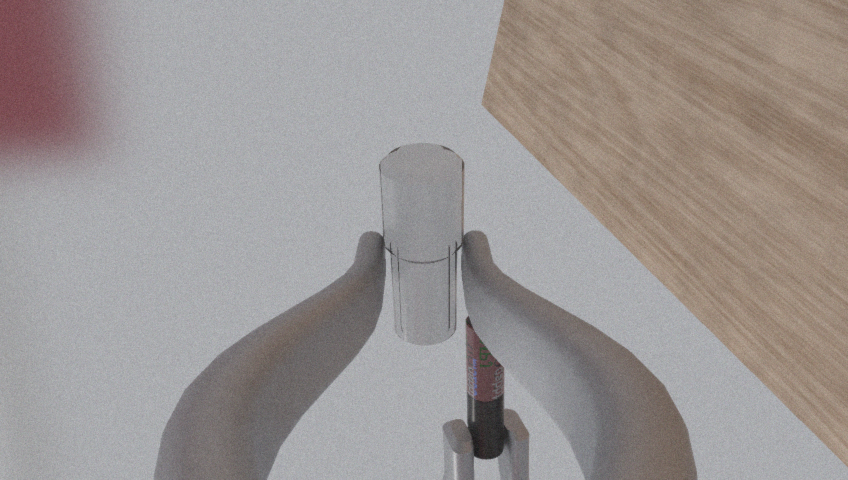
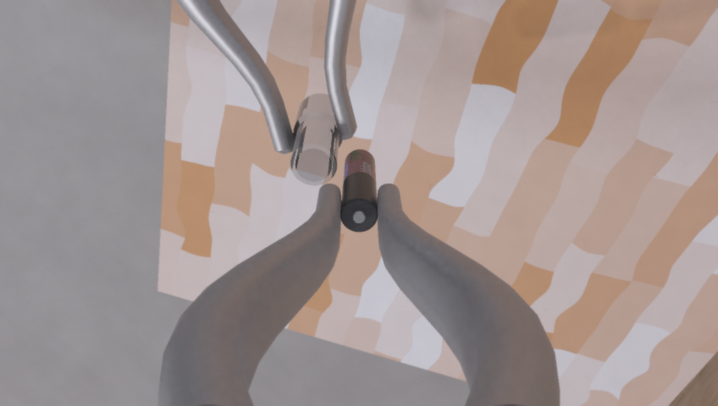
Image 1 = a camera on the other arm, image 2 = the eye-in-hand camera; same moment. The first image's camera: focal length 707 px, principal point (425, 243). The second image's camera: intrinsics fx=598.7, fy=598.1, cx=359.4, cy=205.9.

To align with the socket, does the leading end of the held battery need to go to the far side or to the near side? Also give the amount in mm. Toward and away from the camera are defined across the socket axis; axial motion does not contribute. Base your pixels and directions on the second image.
Far side, 2 mm
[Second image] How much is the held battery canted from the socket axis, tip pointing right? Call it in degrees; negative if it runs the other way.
1
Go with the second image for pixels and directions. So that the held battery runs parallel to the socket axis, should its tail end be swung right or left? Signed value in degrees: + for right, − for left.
1
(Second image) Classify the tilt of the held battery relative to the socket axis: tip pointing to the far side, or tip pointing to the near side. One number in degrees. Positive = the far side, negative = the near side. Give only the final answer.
7
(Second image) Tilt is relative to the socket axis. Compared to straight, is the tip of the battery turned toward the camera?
No
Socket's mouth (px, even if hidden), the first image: (425, 325)
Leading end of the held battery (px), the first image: (485, 319)
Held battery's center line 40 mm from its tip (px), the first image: (485, 437)
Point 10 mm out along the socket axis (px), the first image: (426, 354)
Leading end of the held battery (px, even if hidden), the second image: (359, 163)
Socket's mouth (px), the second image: (313, 165)
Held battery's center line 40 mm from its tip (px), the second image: (359, 210)
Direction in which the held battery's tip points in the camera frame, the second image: [0.01, -0.40, 0.92]
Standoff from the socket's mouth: 1 mm
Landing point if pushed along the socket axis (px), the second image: (359, 162)
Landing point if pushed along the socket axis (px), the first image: (485, 317)
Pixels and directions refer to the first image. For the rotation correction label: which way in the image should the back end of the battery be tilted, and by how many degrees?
Left, 2°
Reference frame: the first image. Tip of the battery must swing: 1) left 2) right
2
